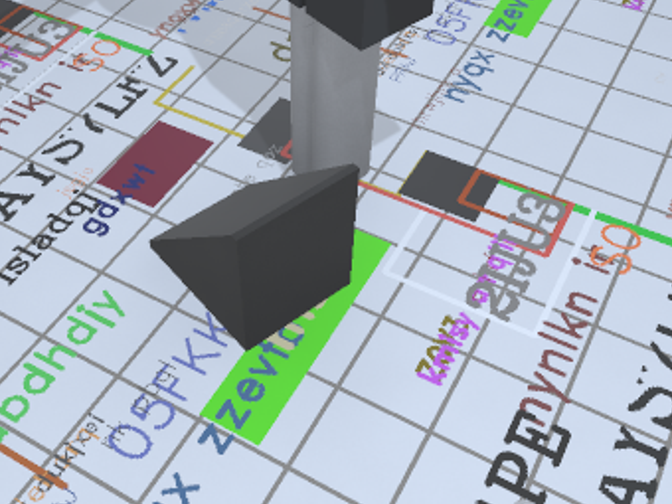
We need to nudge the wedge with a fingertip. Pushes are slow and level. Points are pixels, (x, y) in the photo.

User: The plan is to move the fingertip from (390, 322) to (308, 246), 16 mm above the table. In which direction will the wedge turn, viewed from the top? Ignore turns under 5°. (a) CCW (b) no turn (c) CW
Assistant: a
